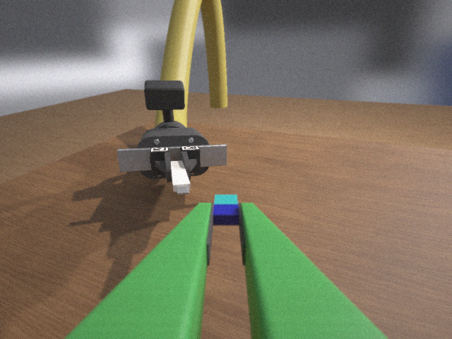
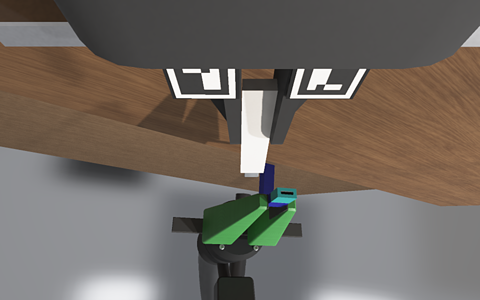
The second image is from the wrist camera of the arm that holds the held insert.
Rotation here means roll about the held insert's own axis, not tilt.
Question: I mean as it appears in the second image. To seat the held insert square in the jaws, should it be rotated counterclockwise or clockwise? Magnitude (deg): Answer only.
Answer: 0°
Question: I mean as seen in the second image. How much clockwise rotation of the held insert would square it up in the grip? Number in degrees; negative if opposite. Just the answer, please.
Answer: 0
